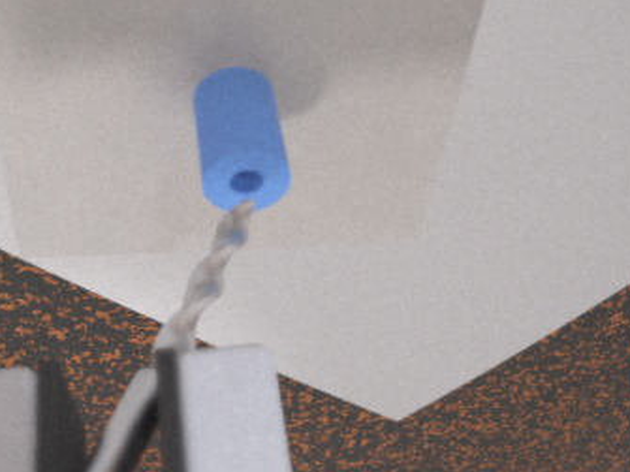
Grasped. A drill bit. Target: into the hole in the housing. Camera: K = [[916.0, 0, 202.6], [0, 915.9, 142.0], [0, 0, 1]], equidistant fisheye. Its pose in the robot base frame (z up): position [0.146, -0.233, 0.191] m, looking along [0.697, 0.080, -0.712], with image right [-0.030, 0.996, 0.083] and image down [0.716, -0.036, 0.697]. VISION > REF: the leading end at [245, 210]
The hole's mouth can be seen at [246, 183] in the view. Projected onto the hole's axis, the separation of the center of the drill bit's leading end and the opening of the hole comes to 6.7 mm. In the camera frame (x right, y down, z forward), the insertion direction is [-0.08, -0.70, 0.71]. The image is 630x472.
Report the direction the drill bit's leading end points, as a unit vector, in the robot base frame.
[0.24, 0.39, -0.89]

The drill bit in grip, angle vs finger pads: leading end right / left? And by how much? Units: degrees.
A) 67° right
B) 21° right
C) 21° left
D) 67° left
B

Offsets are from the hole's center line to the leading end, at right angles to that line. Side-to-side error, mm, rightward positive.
-0.8 mm

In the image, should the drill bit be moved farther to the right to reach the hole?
Yes

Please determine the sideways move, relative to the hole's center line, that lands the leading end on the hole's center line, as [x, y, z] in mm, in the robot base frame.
[1.2, 1.1, 0.0]

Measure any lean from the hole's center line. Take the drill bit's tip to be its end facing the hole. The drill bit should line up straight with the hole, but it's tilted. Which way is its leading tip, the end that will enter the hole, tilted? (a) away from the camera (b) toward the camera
a

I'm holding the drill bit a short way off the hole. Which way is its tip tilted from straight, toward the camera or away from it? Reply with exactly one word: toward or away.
away

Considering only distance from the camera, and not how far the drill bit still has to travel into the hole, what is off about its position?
It is too close to the camera

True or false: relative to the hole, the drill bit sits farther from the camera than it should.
False

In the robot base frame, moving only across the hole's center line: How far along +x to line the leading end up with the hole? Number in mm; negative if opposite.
1.2

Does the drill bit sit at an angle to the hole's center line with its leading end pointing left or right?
Right

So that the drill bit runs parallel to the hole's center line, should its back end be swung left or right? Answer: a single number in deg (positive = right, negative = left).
20

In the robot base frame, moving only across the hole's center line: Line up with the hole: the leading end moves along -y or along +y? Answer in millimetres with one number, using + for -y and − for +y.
-1.1
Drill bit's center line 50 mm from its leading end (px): [118, 452]
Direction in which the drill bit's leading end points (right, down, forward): [0.31, -0.46, 0.83]
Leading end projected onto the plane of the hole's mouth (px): [240, 177]
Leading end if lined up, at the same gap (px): [252, 215]
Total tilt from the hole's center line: 27°
